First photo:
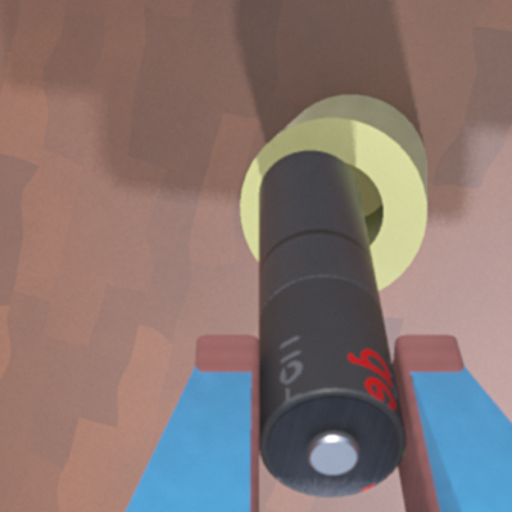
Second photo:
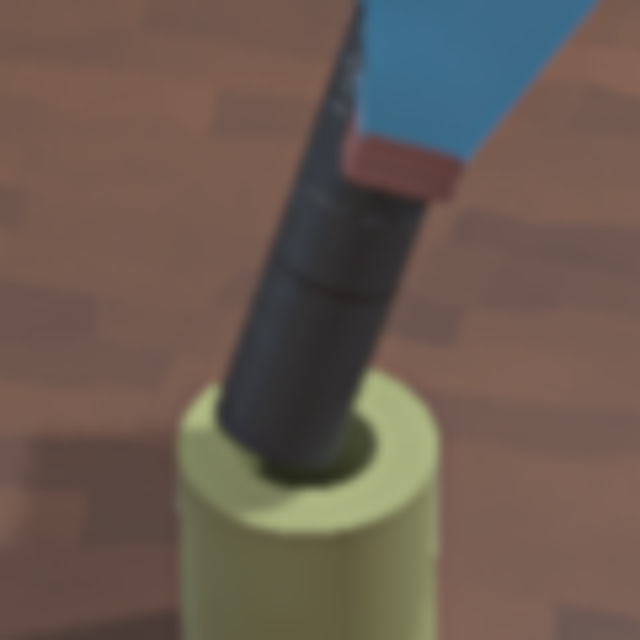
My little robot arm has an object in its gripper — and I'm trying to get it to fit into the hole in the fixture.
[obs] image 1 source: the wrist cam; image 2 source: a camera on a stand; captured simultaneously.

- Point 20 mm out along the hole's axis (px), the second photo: x=307, y=301
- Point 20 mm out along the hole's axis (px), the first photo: x=316, y=246
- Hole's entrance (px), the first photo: x=332, y=211
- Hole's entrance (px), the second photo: x=307, y=444
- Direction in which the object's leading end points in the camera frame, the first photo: [0.00, -0.51, 0.86]
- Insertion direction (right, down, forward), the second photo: [0.04, 0.73, 0.68]
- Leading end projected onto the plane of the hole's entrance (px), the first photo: x=312, y=187
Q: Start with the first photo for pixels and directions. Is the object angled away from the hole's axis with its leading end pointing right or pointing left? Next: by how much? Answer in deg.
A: Left, 10°
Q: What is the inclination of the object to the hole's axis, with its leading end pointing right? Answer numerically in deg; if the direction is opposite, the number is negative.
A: -10
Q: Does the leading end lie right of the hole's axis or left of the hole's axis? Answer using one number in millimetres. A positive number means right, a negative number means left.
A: -2.9
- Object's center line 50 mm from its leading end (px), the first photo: x=332, y=448
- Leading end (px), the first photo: x=308, y=194
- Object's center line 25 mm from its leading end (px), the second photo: x=346, y=234
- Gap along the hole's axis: 4.5 mm
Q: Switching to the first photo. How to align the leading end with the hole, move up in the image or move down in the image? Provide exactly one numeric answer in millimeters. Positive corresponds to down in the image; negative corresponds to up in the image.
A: 3.4
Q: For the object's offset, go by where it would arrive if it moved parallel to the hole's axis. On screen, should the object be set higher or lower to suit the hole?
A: lower
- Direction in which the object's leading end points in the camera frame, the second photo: [-0.27, 0.80, 0.53]
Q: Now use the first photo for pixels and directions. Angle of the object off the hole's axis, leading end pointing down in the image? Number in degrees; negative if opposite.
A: -18
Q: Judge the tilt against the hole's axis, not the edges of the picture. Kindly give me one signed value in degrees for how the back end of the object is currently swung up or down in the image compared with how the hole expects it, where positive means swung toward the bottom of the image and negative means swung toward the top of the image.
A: +18°
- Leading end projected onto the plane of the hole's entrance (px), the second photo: x=275, y=463
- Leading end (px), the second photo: x=275, y=431
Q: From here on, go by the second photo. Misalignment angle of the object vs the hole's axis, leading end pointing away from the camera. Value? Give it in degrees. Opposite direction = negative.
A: -10
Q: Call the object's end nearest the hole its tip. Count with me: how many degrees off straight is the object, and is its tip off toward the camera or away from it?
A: 10 degrees, toward the camera.
